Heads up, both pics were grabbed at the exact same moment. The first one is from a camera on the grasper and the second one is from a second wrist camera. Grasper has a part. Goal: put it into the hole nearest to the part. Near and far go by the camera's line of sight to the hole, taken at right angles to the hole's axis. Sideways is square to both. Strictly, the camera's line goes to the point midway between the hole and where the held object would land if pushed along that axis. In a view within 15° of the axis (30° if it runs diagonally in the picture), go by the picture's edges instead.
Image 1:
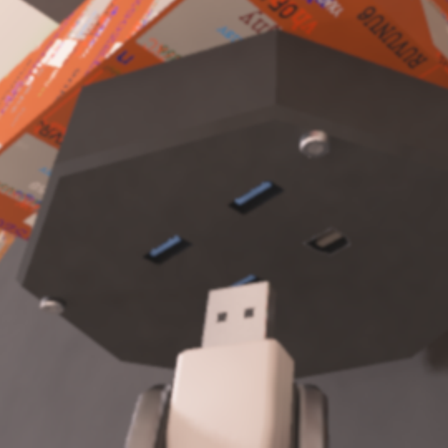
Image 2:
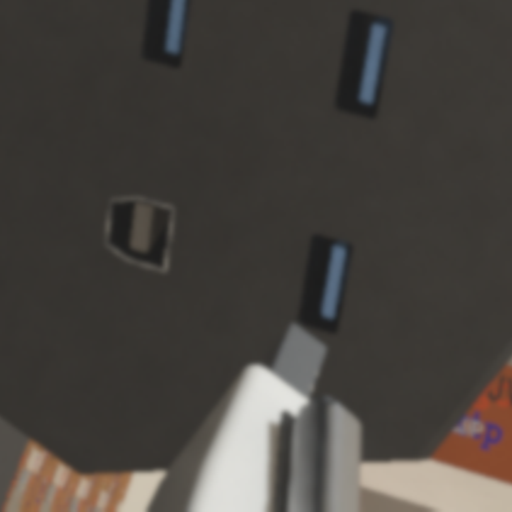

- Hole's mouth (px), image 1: (256, 198)
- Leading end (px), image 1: (243, 291)
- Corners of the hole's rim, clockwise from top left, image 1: (226, 205), (268, 179), (286, 190), (243, 215)
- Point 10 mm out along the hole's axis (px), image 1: (254, 239)
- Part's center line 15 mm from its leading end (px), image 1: (235, 373)
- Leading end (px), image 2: (279, 373)
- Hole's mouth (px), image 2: (324, 284)
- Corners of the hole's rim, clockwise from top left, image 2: (311, 232), (353, 244), (337, 335), (296, 323)
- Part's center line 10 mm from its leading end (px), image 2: (252, 440)
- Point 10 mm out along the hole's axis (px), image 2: (302, 336)
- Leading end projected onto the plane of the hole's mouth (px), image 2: (327, 264)
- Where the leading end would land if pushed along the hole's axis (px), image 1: (247, 203)
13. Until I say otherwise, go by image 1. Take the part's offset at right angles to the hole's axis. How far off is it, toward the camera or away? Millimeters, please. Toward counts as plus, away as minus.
-2.0 mm
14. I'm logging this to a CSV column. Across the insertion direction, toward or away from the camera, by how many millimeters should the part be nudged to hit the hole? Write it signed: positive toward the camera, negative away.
2.0
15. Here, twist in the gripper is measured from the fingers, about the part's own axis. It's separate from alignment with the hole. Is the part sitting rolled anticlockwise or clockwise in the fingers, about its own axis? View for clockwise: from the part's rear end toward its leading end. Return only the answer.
Anticlockwise
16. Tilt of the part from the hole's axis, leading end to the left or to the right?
Right
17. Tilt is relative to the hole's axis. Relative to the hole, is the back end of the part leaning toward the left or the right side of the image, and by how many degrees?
Toward the left side, 2 degrees
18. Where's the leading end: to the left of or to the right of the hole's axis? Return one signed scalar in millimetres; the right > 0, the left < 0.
-1.7
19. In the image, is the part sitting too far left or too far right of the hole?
Left
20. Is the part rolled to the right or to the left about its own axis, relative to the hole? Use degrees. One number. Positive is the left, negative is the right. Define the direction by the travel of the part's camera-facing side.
-24
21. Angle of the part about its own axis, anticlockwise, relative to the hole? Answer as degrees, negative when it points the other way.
-24
